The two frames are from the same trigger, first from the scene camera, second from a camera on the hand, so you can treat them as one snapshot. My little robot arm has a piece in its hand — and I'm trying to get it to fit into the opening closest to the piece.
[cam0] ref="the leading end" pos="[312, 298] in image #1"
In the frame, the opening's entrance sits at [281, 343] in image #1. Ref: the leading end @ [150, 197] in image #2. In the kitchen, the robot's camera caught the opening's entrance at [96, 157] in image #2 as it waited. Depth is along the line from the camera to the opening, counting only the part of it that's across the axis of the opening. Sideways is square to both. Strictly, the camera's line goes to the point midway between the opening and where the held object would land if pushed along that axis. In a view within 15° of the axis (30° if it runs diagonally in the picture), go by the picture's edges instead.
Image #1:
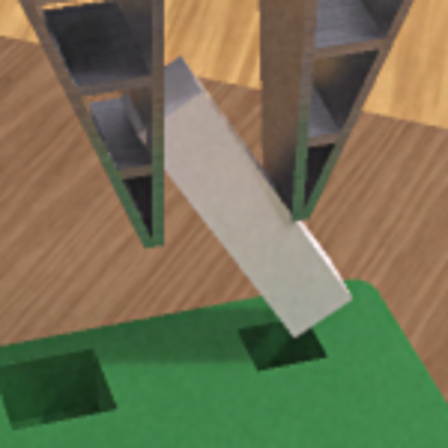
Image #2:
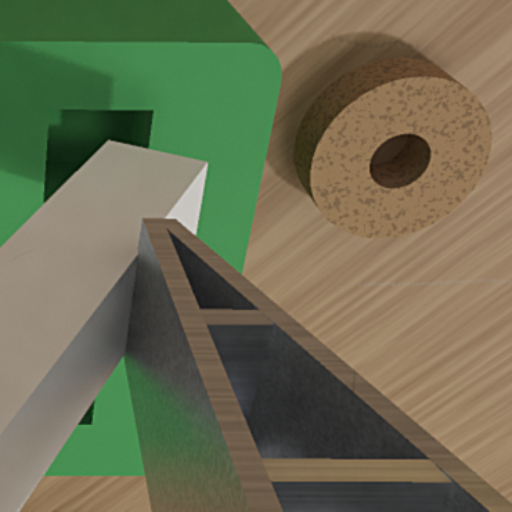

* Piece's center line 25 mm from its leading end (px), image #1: [249, 214]
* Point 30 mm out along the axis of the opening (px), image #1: [280, 212]
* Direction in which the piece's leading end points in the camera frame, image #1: [0.46, 0.63, 0.63]
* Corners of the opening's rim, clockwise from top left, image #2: [49, 109], [153, 110], [141, 203], [43, 203]
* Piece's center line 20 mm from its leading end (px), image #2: [92, 268]
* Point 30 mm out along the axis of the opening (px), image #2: [131, 269]
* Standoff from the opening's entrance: 10.0 mm
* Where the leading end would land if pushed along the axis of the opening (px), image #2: [138, 164]
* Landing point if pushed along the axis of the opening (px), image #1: [312, 340]

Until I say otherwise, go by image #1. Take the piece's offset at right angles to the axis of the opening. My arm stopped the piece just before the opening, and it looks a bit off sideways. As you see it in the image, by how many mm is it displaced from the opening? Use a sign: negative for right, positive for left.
-5.9 mm

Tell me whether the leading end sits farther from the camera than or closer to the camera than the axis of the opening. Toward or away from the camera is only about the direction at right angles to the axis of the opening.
Farther

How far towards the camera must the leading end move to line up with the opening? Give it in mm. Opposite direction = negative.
0.8

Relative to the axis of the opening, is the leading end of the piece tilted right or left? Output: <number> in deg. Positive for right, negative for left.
27

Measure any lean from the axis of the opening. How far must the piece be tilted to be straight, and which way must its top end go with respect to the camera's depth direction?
11 degrees, top end away from the camera

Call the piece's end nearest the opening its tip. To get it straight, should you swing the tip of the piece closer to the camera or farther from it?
closer

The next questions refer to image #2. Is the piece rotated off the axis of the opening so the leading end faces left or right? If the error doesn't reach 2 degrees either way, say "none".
Right
